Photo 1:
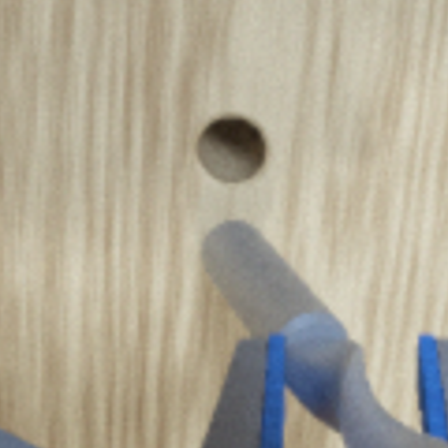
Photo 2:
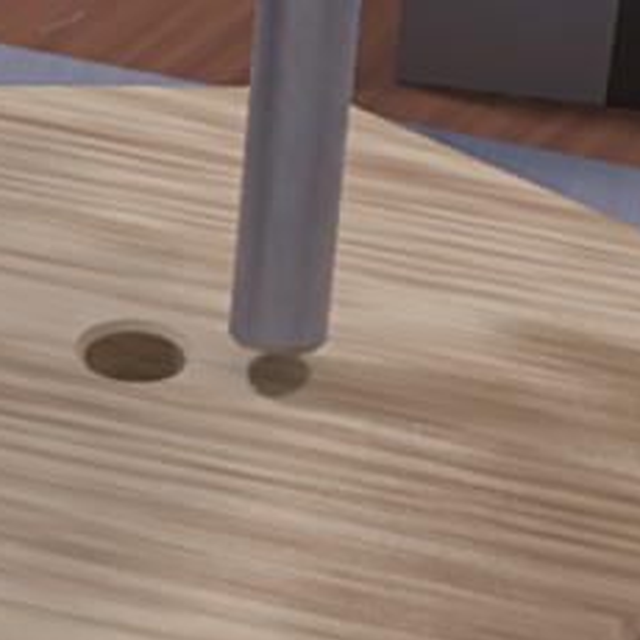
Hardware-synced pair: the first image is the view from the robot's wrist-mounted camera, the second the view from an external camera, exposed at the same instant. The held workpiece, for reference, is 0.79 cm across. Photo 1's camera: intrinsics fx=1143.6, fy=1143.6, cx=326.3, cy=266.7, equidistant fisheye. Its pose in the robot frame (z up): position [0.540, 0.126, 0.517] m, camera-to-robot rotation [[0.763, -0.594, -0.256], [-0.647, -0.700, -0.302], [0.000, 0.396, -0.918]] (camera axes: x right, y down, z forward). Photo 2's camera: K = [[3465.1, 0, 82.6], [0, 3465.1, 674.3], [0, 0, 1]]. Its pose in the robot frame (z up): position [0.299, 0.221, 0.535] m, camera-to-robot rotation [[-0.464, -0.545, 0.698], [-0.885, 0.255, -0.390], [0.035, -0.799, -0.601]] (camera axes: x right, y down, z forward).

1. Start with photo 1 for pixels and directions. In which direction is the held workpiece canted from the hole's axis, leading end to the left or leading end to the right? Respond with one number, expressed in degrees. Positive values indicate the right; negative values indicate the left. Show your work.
Leading end at [230, 249]
30 mm back along its center line: [312, 351]
If it were straight, that would be at [207, 369]
The difference has a component of 99.7 px to the right
At about 10.42 px/mm, that's 99.7 / 10.42 = 9.6 mm
Its tail end leans asin(9.6 / 30) = 19° that way, so its leading end points to the left
Final answer: -19

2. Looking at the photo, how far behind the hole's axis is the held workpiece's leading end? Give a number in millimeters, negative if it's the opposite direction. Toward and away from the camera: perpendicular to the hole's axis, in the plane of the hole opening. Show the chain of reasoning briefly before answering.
Photo 1: leading end at [230, 249], hole at [230, 152]
Photo 2: leading end at [276, 345], hole at [135, 350]
Let g be the gap along the axis, d the offset away from photo 1's camera, and s the offset to the right in photo 1
s ≈ 2.6 mm
In photo 1 it looks 11.2 mm out along the axis: 0.31 g + 0.95 d - 0.03 s = 11.2
In photo 2 it looks 0.9 mm out along the axis: 0.85 g - 0.21 d + 0.48 s = 0.9
Solving: g = 2.3 mm, d = 11.1 mm
Final answer: 11.1

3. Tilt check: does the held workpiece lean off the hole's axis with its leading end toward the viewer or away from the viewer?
Away
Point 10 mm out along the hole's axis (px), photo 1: [223, 179]
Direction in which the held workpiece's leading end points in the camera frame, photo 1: [-0.34, -0.34, 0.88]
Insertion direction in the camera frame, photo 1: [0.00, -0.40, 0.92]
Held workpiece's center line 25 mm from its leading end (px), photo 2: [306, 27]
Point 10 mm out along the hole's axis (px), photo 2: [140, 241]
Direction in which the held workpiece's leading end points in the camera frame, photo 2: [-0.07, 0.95, 0.30]
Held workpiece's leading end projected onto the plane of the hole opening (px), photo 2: [274, 371]
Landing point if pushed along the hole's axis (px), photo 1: [232, 241]
